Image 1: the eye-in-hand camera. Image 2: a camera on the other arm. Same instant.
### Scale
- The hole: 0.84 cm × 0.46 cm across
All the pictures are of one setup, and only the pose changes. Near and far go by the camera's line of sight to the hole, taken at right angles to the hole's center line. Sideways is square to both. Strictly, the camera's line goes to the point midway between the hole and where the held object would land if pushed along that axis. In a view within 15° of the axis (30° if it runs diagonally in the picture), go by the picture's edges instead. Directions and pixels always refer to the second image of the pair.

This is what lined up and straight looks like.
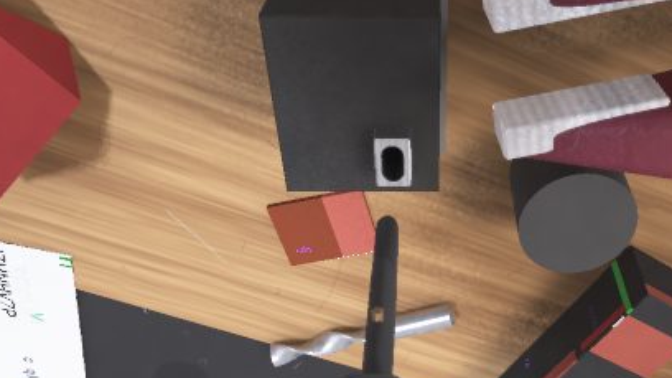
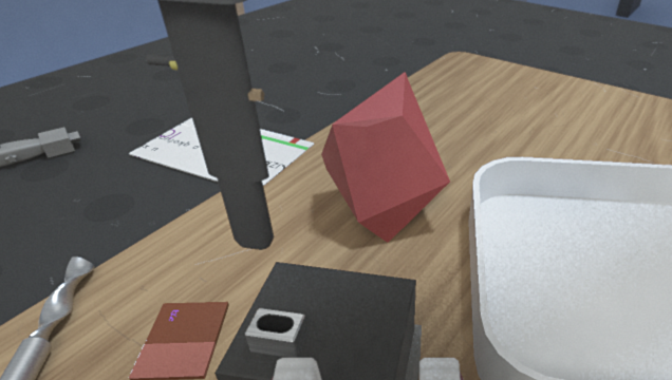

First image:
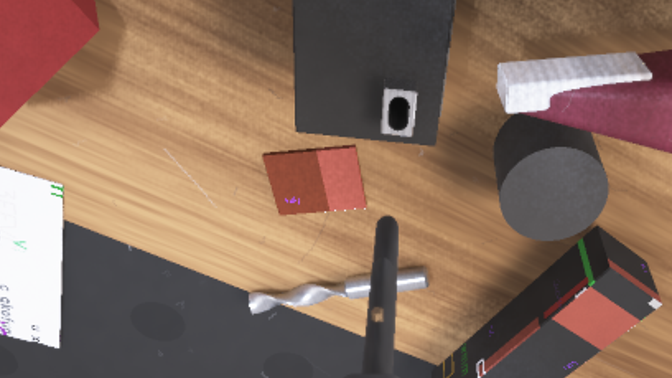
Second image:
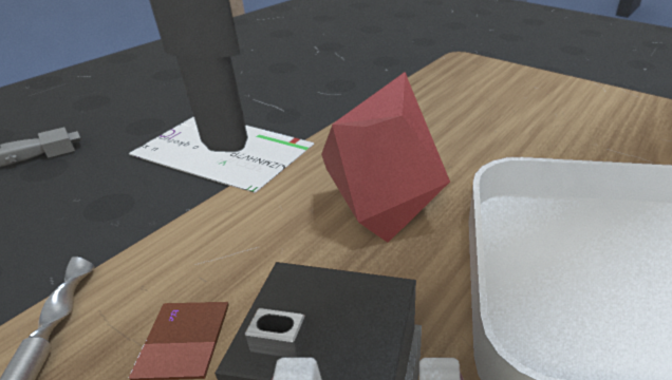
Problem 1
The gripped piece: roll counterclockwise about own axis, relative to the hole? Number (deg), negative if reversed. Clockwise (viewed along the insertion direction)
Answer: 6

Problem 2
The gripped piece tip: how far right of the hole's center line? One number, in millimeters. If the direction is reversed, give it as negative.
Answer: -0.8

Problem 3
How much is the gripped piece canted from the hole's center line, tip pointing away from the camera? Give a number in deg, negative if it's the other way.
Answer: 0

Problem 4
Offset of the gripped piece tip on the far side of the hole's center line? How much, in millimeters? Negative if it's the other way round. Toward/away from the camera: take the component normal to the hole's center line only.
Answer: 1.2

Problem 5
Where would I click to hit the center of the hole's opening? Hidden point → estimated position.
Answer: (275, 323)

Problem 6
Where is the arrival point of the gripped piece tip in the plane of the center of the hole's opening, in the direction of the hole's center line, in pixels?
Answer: (270, 320)

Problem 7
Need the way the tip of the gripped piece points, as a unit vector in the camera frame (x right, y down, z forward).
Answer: [-0.02, 0.79, 0.61]

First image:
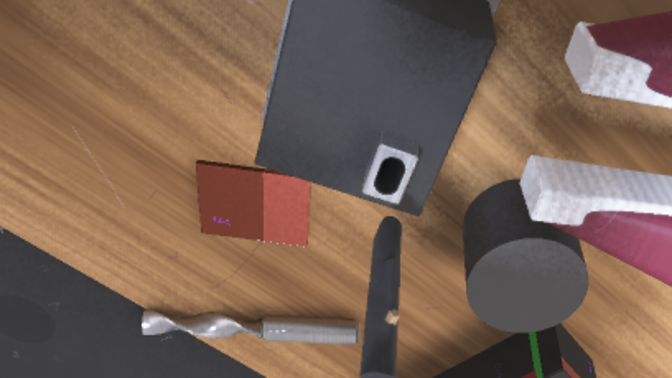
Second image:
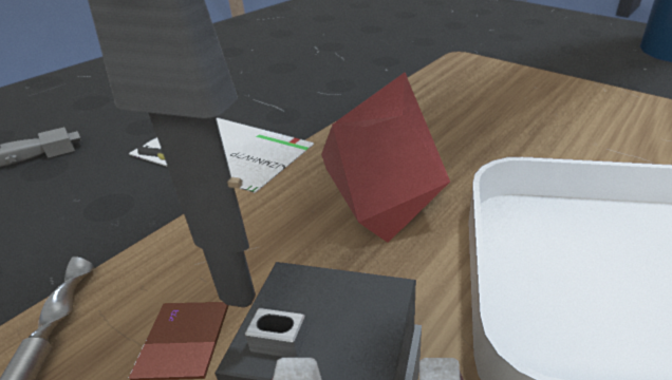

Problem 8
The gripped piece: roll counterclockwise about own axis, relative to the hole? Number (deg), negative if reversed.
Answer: -1

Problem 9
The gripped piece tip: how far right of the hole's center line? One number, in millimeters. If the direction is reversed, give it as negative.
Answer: -6.2

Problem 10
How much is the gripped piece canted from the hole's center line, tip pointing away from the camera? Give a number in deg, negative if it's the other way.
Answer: 0

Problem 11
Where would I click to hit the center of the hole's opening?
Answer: (275, 323)

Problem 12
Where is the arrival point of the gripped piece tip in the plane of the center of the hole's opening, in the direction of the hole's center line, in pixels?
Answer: (246, 327)

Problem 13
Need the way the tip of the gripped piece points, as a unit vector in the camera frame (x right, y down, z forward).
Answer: [-0.02, 0.79, 0.61]

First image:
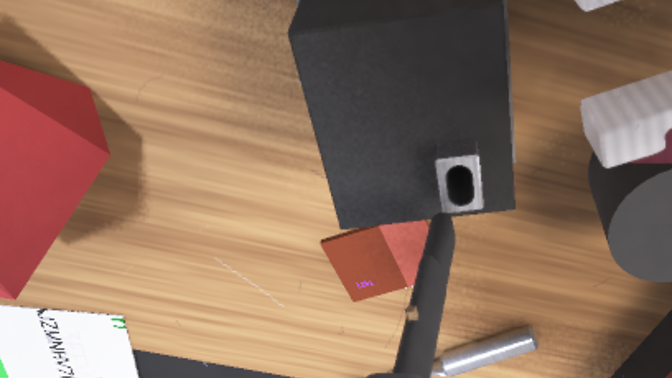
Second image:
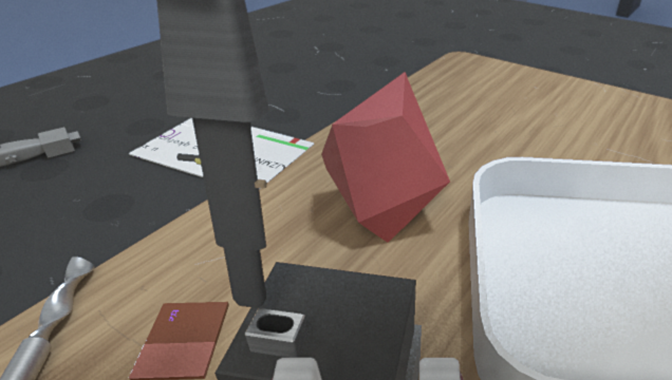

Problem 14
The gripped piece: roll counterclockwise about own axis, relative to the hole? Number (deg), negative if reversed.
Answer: 2

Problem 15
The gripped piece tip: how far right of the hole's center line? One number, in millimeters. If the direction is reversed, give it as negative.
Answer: -4.1

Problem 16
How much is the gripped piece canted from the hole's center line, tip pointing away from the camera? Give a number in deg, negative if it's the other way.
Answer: -7

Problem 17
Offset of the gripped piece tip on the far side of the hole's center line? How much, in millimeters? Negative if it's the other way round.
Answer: 7.4

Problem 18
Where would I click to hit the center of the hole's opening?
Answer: (275, 323)

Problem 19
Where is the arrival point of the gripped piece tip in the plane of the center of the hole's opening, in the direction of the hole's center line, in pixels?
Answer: (251, 306)

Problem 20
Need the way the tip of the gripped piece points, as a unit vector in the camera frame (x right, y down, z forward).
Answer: [-0.05, 0.87, 0.50]

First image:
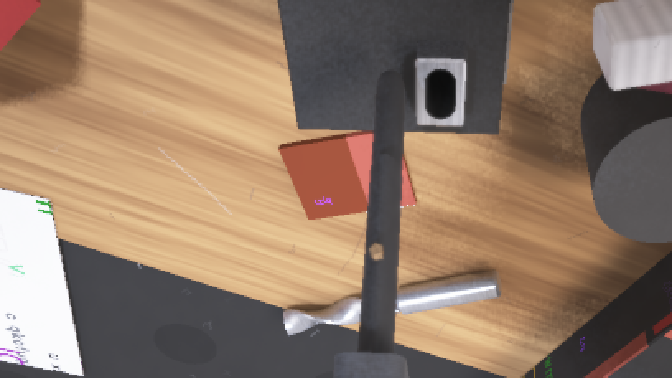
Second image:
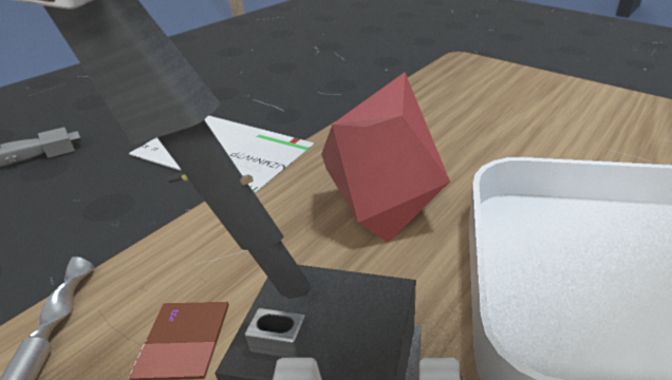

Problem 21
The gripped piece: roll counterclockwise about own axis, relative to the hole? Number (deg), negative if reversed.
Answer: 0

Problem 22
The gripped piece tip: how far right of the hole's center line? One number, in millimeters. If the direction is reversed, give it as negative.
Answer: 6.6

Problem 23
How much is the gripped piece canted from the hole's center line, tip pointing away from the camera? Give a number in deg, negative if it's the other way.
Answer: -10

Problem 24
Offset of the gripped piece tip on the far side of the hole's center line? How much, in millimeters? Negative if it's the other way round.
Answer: 5.0

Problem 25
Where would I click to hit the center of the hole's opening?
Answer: (275, 323)

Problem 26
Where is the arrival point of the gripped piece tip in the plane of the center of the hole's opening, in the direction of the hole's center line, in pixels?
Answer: (299, 300)

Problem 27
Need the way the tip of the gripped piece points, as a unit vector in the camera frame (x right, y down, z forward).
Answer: [0.35, 0.76, 0.54]

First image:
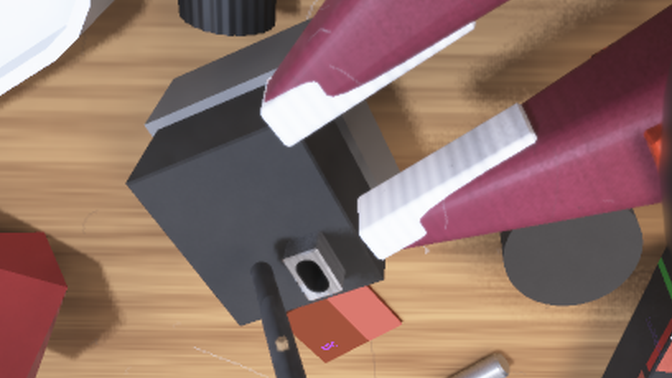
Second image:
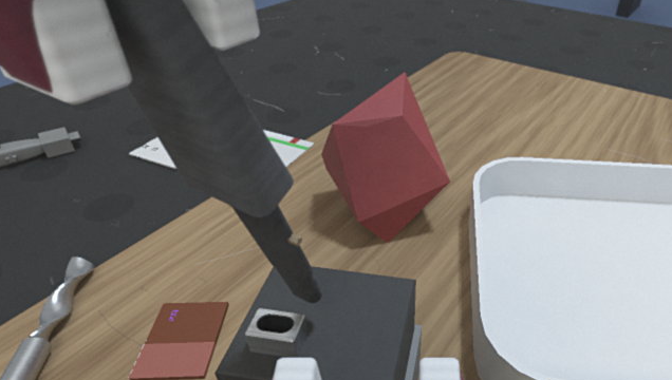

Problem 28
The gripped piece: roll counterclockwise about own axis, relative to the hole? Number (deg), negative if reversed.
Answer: -19

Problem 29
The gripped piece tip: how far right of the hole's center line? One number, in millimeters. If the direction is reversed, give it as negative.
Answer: 8.8

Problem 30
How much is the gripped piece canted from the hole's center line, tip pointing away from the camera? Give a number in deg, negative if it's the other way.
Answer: 17

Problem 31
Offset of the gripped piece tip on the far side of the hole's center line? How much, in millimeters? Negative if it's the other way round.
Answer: 4.4

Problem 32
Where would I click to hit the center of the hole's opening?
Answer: (275, 323)

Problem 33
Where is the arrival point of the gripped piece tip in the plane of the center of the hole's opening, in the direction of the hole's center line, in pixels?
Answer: (309, 300)

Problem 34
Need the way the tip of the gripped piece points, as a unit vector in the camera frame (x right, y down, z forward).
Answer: [0.05, 0.54, 0.84]
